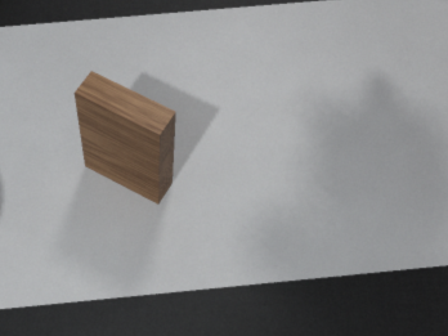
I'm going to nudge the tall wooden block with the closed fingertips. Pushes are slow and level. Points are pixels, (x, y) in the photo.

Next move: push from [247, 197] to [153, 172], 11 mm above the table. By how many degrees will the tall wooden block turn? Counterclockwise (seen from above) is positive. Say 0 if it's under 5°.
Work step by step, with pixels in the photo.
In the photo, it goes mostly left.
The center of mass is at [126, 141]. Projected to the push's height, it's at [127, 166].
The push's line passes through the center of mass.
Pushing left, through the center of mass, slides it with almost no turn.
Answer: 0
